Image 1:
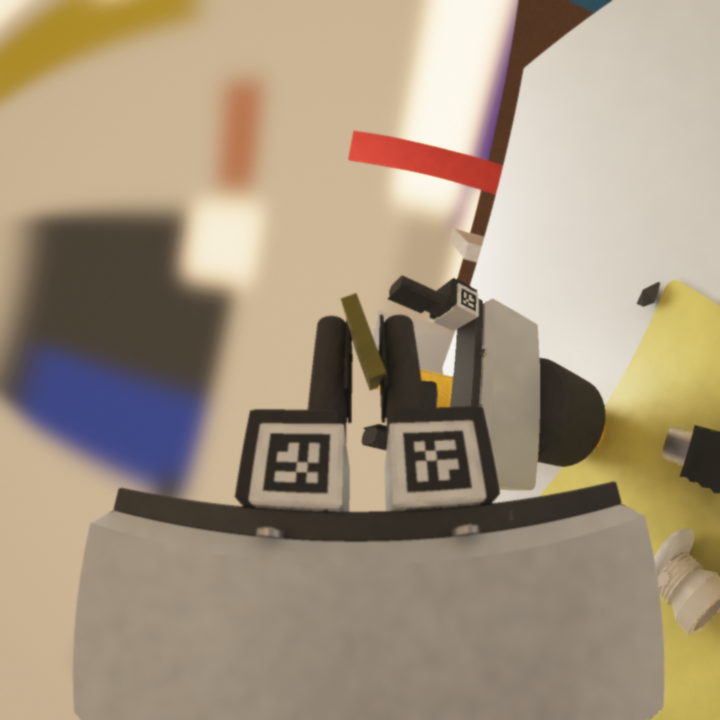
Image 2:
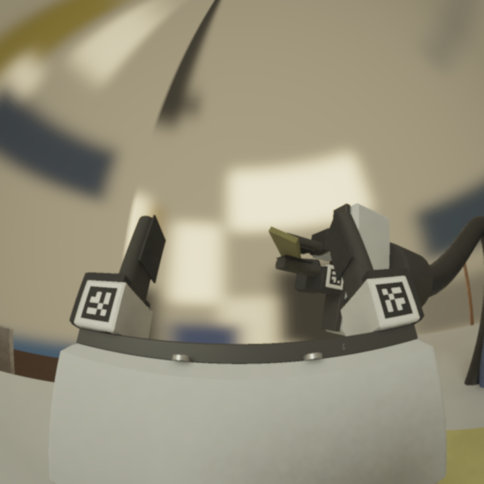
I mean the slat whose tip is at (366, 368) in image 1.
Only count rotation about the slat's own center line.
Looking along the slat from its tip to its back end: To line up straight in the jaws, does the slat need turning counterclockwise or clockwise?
counterclockwise
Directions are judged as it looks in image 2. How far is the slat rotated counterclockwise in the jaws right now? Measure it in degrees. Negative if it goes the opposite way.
-19
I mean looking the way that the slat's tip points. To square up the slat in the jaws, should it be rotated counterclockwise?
no
